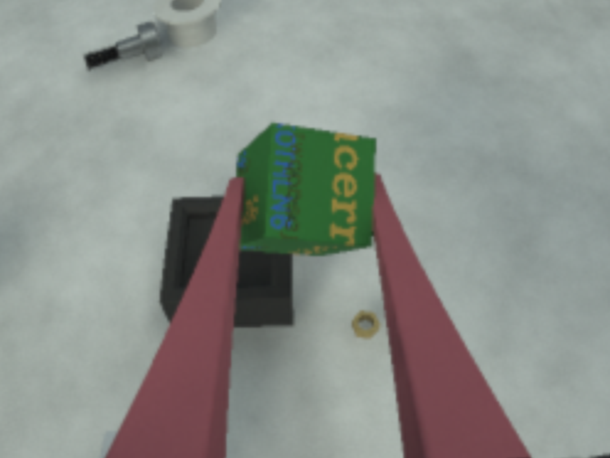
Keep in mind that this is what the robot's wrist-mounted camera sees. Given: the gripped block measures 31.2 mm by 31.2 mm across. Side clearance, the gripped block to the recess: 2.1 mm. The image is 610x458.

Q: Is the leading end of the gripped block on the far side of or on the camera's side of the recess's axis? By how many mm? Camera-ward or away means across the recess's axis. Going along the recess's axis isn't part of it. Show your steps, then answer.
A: Leading end at (278, 206), recess at (226, 244)
Gap along the axis ≈ 36.4 mm
Pushed straight in, it lands at (285, 264)
Its miss has a component of 30.3 px towards the camera
Scale that way ≈ 2.16 px/mm
Offset = 30.3 / 2.16 = 14.0 mm
Answer: 14.0 mm to the camera's side

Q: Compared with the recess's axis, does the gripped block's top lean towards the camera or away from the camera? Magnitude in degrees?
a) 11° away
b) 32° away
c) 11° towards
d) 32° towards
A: d

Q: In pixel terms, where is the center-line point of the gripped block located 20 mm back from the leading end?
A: (298, 196)

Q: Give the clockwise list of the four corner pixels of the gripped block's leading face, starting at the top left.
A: (236, 155), (324, 166), (320, 256), (230, 248)

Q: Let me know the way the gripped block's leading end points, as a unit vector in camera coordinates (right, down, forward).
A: [-0.35, 0.15, 0.92]

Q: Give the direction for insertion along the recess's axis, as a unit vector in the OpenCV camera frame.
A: [0.02, 0.62, 0.79]

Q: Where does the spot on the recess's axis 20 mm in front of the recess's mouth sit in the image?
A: (218, 214)

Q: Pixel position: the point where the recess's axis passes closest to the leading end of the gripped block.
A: (212, 185)

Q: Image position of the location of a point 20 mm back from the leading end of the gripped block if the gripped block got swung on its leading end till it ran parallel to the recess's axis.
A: (274, 166)
